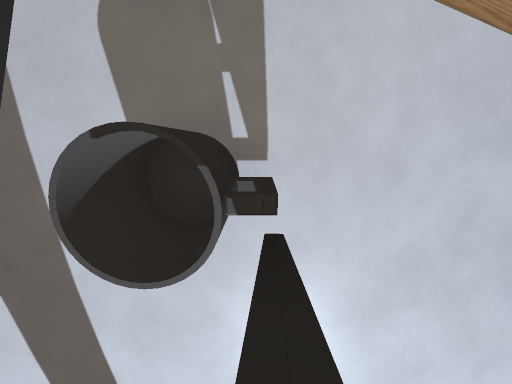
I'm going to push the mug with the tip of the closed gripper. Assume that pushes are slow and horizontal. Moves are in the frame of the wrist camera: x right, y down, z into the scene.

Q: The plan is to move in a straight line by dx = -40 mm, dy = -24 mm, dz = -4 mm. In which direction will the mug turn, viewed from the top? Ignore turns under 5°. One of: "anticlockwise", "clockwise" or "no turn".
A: no turn

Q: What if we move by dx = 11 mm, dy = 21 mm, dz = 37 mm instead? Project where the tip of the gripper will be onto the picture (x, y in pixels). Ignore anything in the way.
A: (283, 257)

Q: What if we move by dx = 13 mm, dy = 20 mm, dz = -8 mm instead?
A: (294, 276)
